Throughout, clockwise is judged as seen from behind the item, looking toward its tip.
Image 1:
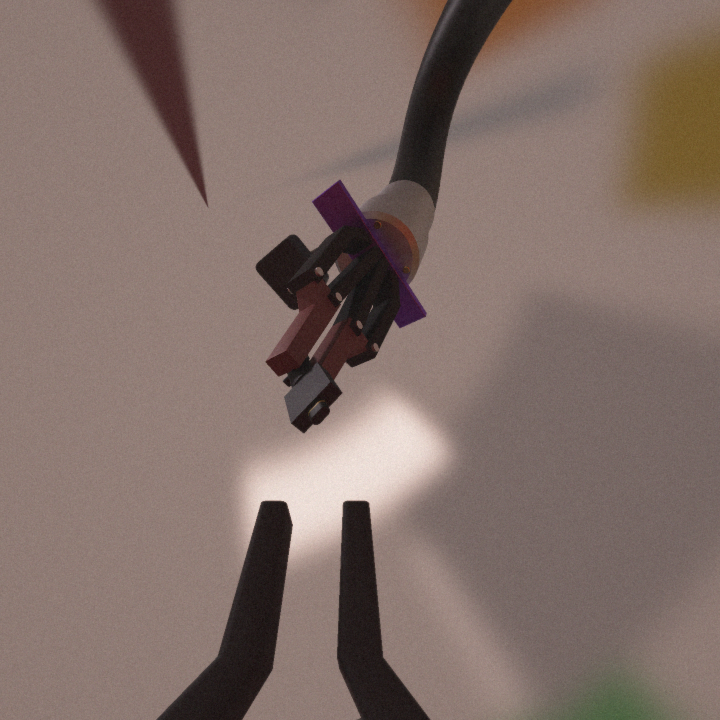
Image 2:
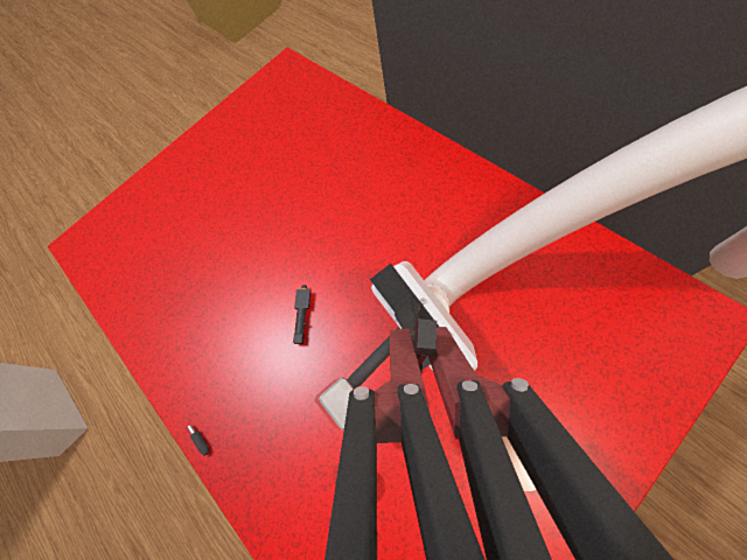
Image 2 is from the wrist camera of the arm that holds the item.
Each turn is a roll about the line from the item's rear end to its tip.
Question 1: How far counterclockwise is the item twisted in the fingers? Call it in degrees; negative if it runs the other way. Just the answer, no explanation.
-8.0
